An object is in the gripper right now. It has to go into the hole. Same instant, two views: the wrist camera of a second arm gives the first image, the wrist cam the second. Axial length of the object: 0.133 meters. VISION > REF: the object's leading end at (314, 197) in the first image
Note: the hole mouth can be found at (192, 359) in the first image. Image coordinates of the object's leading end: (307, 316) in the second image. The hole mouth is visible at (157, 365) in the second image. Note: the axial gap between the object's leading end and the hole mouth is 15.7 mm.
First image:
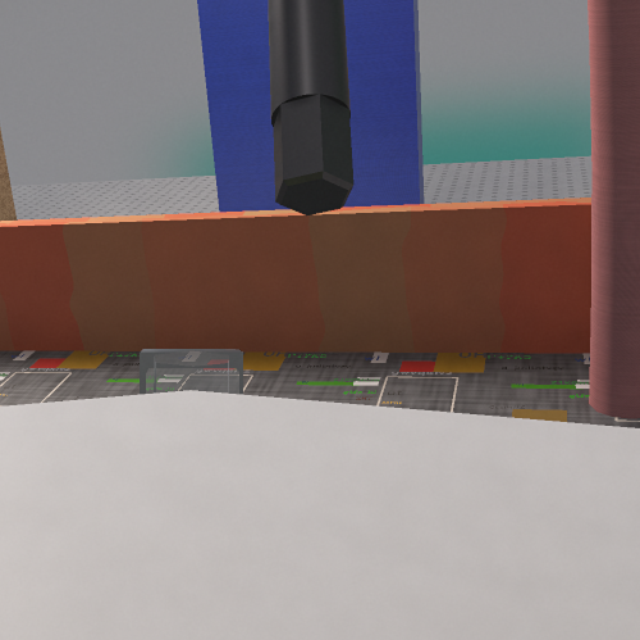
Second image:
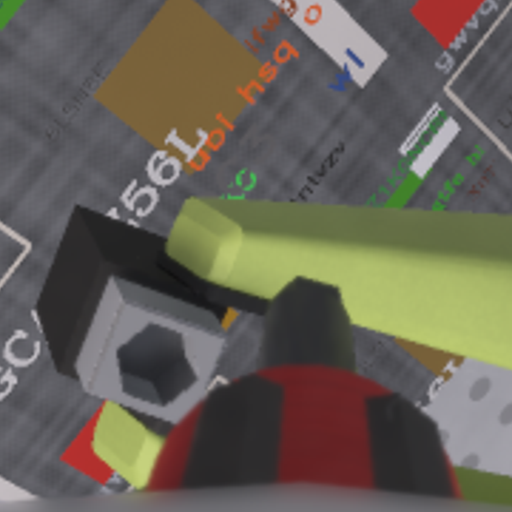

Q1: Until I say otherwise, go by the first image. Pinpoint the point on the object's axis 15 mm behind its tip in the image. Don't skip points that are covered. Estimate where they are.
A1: (309, 81)

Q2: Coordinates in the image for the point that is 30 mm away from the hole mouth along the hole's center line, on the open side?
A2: (193, 105)

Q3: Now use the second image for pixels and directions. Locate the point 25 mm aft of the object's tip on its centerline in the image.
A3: (306, 360)

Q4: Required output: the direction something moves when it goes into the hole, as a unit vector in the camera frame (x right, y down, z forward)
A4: [-0.21, -0.30, 0.93]

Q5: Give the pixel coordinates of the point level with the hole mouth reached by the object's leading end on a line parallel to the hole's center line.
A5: (279, 281)

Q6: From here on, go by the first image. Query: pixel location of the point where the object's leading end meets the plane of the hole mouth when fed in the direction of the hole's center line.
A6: (316, 343)

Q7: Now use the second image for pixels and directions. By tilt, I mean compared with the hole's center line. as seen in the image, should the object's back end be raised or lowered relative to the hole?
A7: it should be lowered.

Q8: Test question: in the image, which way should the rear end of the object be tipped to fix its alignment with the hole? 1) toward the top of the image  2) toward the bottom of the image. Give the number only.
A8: 2

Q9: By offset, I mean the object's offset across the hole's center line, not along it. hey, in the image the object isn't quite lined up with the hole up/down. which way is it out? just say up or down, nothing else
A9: up

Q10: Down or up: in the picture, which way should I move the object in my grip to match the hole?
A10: down

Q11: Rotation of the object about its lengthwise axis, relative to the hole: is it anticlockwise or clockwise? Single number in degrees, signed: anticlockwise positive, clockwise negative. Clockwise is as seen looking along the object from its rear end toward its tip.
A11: 7

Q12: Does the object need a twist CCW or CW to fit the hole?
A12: It needs a 7° twist CW.

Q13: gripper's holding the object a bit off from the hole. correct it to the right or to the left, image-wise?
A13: to the left

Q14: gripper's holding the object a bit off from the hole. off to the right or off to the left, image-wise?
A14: to the right

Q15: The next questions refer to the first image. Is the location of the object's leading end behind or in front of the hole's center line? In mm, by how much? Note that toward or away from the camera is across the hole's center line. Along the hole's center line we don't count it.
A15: 8.2 mm in front

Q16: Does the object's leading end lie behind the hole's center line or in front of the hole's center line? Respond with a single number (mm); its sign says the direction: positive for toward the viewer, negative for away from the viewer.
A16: 8.2
